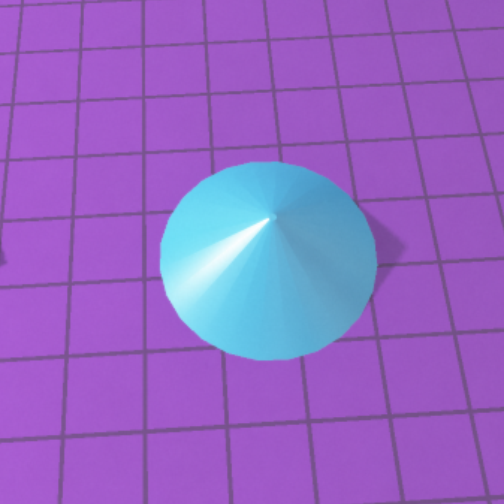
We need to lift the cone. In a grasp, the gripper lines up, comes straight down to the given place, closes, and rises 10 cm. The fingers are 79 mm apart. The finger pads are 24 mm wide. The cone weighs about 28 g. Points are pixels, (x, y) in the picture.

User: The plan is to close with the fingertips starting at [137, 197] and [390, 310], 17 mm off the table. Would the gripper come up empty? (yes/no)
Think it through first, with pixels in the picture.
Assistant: Way in: clear.
The fingers overlap it by 9 mm from their tips.
They meet a corner or a slope.
That's too steep for friction to hold.
Answer: yes
